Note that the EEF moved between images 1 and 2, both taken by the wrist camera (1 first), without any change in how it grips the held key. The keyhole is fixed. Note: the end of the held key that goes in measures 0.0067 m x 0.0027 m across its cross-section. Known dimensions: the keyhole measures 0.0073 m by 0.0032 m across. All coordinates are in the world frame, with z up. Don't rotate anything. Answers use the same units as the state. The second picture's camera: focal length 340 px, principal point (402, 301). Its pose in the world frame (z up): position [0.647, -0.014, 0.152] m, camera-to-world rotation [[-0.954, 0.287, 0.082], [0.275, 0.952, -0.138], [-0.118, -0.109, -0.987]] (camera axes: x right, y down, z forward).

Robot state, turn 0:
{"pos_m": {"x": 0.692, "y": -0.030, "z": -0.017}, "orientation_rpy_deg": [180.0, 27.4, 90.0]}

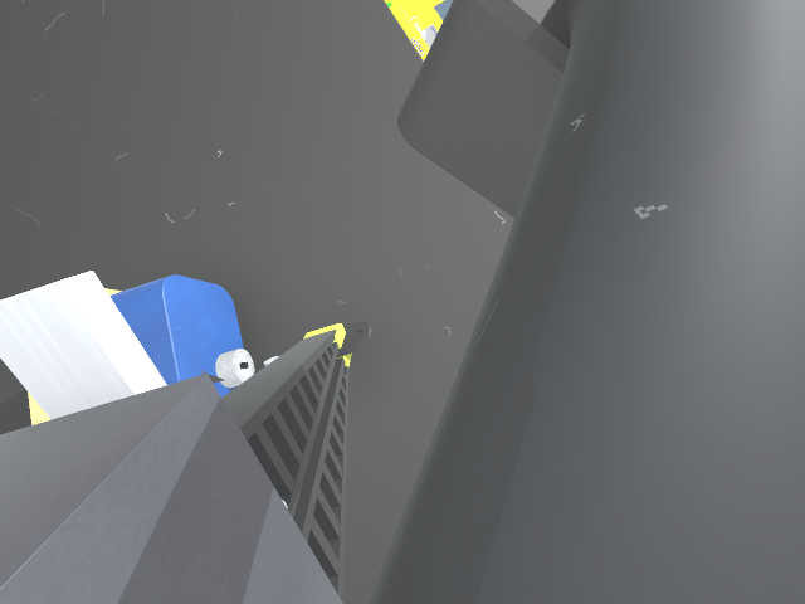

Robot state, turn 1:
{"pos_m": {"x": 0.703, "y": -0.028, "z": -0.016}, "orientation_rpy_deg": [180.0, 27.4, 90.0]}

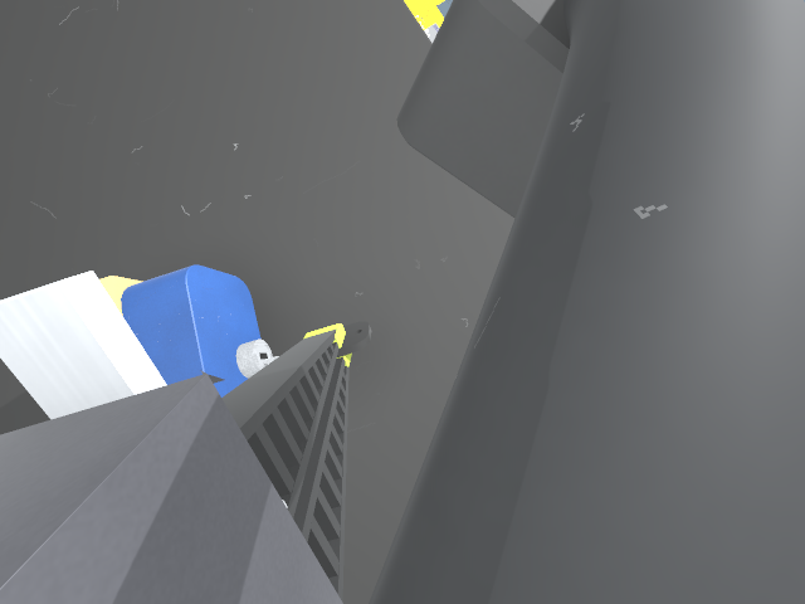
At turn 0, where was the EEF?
{"x": 0.692, "y": -0.030, "z": -0.017}
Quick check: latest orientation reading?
[180.0, 27.4, 90.0]
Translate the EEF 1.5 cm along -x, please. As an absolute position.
{"x": 0.688, "y": -0.028, "z": -0.016}
